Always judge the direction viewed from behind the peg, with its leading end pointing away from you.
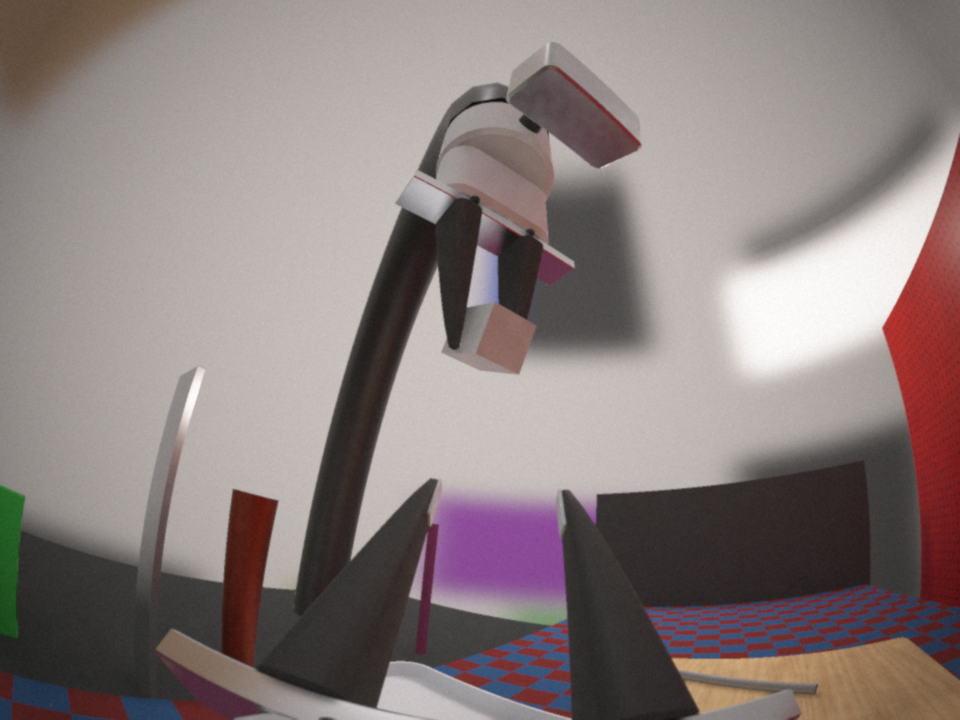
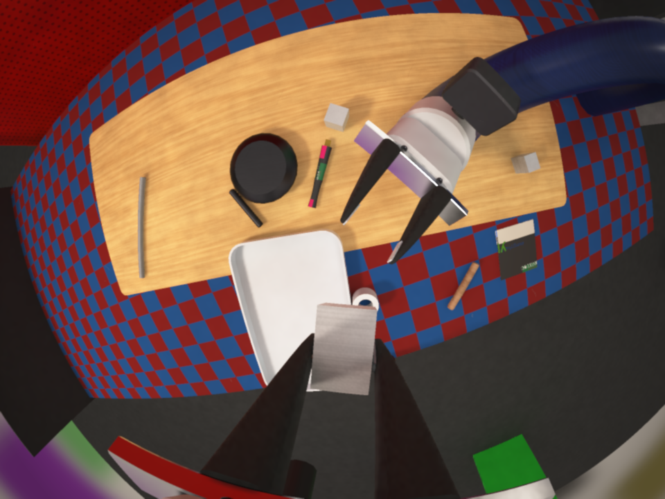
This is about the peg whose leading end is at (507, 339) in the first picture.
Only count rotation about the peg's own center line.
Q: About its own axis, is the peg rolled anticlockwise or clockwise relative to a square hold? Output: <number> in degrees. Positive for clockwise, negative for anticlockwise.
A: -3

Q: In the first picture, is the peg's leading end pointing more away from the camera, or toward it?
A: Toward

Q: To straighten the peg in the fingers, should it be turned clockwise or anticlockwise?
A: Clockwise
